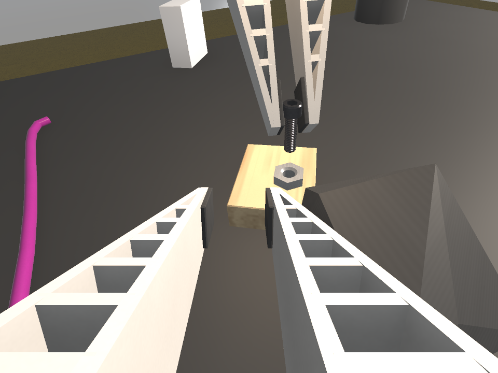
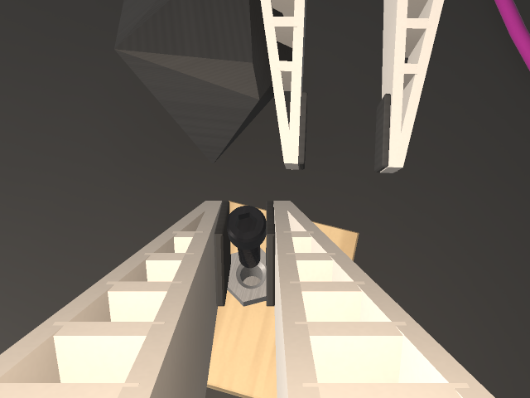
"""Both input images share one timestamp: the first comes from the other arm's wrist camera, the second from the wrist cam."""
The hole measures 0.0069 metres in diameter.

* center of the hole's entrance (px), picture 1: (288, 172)
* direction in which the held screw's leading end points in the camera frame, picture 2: [0.01, 0.43, 0.90]
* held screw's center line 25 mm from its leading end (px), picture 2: (246, 223)
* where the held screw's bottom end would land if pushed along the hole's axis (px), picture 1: (288, 172)
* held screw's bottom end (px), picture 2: (250, 258)
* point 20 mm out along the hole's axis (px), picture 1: (290, 141)
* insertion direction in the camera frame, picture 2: [0.00, 0.43, 0.90]
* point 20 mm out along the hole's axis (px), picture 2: (249, 251)
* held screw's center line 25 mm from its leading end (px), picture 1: (292, 104)
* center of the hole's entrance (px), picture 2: (251, 273)
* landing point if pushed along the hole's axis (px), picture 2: (251, 274)
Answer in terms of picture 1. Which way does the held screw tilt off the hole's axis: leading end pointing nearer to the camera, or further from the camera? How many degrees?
0°
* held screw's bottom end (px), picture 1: (289, 149)
